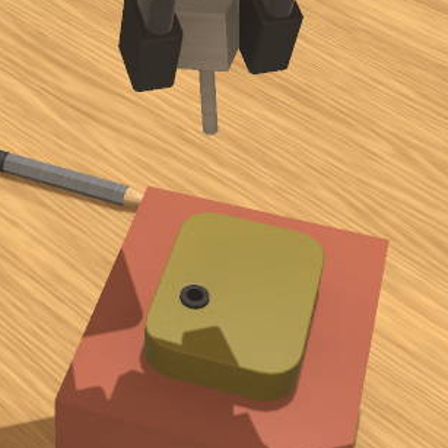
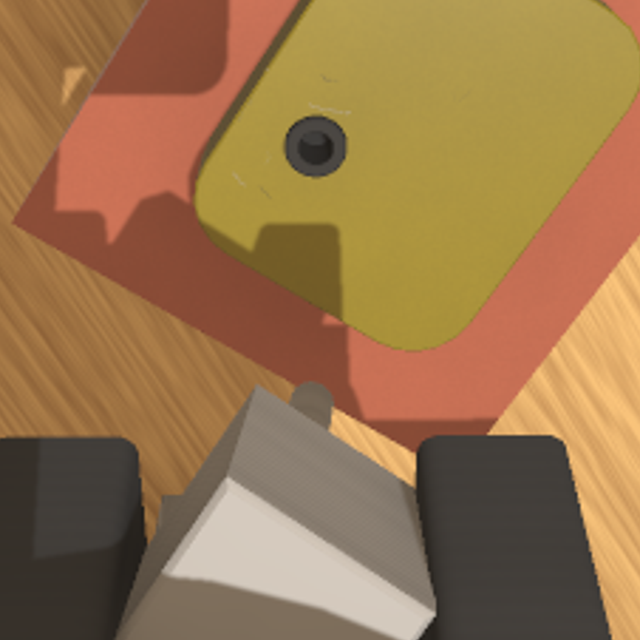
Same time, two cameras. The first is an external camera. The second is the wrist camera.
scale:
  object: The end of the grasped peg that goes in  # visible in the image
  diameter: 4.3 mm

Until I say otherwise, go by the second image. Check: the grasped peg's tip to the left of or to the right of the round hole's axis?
left

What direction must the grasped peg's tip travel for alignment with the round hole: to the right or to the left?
right

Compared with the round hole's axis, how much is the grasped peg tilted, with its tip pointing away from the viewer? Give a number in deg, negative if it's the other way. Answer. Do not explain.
9.1

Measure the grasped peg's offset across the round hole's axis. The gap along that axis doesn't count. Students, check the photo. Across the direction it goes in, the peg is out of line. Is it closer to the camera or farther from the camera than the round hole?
Farther

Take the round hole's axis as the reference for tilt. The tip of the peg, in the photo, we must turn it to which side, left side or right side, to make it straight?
left

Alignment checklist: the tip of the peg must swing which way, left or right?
left
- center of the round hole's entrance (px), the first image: [194, 294]
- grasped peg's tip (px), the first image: [210, 132]
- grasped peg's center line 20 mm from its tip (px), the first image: [206, 69]
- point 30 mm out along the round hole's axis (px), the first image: [201, 227]
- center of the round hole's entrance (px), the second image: [315, 148]
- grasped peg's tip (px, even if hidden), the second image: [312, 400]
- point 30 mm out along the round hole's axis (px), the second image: [317, 227]
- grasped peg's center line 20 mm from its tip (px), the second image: [293, 495]
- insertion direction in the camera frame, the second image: [-0.01, -0.27, 0.96]
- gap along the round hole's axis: 69.0 mm
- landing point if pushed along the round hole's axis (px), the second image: [310, 158]
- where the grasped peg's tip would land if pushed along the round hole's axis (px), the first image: [194, 298]

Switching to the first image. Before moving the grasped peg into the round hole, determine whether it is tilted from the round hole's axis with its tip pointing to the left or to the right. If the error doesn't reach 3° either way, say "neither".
right

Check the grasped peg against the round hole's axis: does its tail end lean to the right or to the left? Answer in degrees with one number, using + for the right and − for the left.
-7.7
